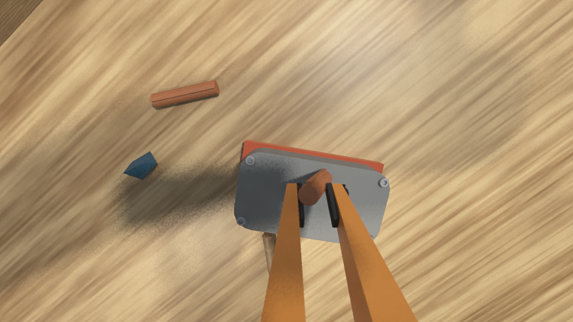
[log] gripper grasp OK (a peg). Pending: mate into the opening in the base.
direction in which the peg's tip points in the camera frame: [0.32, -0.10, 0.94]
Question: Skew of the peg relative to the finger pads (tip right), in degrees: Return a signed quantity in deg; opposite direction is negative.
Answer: 19
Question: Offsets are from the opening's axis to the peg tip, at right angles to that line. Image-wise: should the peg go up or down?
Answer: Down
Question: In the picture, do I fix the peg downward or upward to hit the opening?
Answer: Fix it downward in the picture.
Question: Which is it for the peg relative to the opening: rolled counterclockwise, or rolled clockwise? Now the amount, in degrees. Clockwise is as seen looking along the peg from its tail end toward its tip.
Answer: 10° counterclockwise
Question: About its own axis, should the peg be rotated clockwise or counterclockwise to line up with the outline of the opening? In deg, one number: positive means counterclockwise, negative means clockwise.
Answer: -10
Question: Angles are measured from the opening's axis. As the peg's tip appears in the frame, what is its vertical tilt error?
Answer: Tip tilted down
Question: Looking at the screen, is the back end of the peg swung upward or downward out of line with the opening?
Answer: upward
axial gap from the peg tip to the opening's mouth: 0.0016 m
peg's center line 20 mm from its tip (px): (318, 185)
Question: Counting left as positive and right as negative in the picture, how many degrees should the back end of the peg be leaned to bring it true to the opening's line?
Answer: -19°
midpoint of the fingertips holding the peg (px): (313, 187)
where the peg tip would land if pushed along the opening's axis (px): (324, 177)
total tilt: 20°
